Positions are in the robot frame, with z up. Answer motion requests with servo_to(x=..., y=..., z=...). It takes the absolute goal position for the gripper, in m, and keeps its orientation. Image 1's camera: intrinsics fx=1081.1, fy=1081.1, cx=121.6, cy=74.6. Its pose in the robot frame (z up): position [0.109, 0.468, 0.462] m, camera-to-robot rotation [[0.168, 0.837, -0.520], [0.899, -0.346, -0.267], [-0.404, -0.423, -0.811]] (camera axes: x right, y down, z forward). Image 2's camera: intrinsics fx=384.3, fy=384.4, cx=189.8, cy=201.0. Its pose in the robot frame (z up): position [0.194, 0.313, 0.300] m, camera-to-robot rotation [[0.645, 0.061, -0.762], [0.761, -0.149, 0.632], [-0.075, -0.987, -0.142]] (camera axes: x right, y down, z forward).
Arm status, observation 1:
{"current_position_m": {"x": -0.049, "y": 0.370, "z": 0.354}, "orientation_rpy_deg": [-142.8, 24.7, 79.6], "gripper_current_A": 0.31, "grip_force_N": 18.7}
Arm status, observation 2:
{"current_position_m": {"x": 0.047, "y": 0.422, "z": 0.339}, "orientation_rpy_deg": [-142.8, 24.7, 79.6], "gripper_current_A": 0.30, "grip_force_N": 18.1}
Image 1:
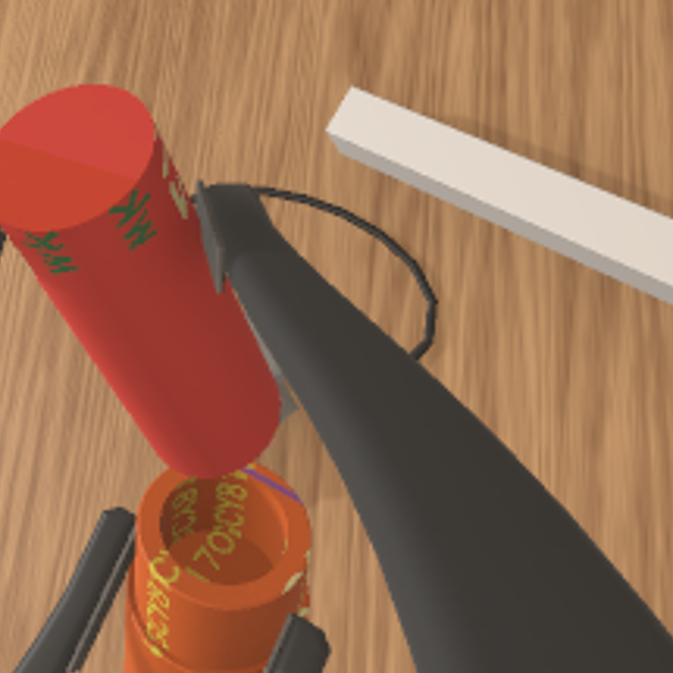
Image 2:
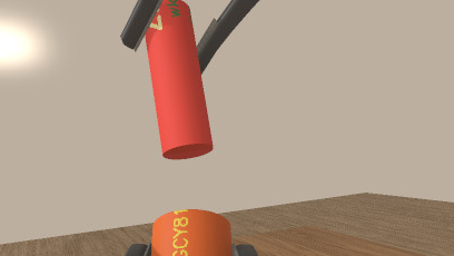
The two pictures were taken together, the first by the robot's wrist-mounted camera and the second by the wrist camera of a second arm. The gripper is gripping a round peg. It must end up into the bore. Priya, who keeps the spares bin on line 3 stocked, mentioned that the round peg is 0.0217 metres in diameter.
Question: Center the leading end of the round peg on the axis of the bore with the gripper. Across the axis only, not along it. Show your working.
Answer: Now at {"x": 0.047, "y": 0.422, "z": 0.339}
Move by {"x": -0.002, "y": 0.004, "z": -0.003}
x: 0.047 - 0.002 = 0.045
y: 0.422 + 0.004 = 0.426
z: 0.339 - 0.003 = 0.336
So: servo_to(x=0.045, y=0.426, z=0.336)
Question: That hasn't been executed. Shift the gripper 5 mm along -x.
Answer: servo_to(x=0.042, y=0.422, z=0.339)
